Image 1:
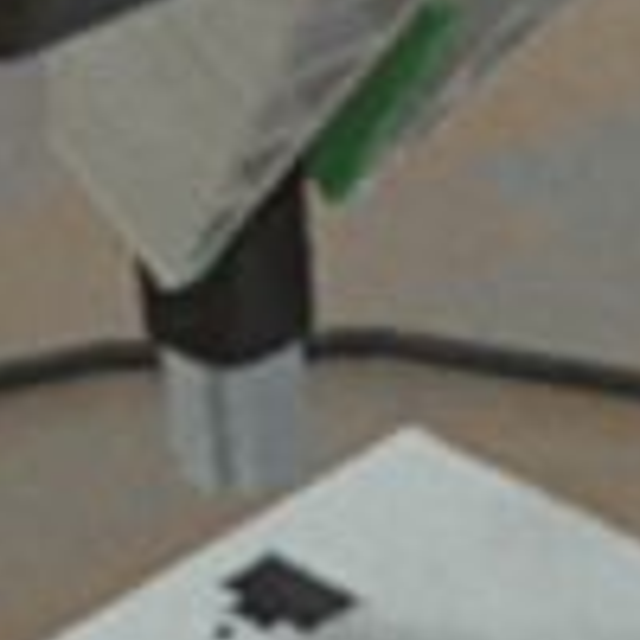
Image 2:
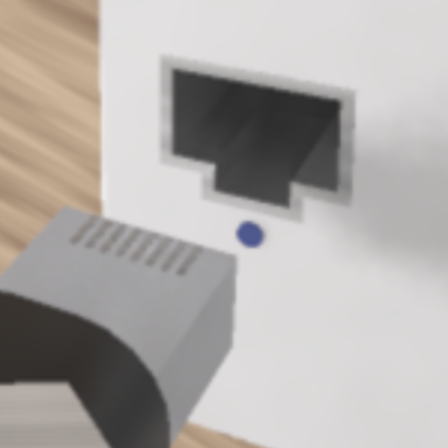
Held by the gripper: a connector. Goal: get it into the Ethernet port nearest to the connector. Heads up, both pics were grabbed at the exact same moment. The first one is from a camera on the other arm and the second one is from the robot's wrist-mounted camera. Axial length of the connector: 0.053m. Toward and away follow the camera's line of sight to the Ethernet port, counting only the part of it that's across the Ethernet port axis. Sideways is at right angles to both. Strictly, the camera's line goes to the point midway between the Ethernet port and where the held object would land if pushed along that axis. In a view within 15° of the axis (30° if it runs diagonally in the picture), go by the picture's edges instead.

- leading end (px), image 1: (241, 462)
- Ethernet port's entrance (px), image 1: (288, 593)
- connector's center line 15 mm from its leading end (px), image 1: (230, 326)
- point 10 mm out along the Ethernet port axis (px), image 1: (282, 508)
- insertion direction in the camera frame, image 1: [0.00, 0.81, 0.59]
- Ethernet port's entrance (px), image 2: (253, 128)
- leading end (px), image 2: (148, 272)
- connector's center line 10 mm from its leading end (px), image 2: (84, 356)
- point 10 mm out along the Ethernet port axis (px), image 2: (205, 191)
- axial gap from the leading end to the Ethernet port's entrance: 16.2 mm
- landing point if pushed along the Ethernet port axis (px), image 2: (231, 162)
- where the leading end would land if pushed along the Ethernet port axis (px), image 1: (254, 601)
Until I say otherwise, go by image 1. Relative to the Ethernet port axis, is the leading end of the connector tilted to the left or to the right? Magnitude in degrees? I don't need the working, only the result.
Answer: 0.0 degrees
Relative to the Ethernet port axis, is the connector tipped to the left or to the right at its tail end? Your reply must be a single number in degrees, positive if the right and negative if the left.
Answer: 0.0
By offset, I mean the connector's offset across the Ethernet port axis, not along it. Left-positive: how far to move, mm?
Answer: -3.4 mm
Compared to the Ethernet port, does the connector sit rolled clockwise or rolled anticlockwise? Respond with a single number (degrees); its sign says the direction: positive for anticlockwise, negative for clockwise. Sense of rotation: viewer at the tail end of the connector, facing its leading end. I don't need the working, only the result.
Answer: -1.8
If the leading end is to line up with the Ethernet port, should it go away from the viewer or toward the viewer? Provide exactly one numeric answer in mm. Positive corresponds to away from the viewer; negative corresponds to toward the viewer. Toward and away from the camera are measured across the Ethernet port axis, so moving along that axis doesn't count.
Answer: 0.9
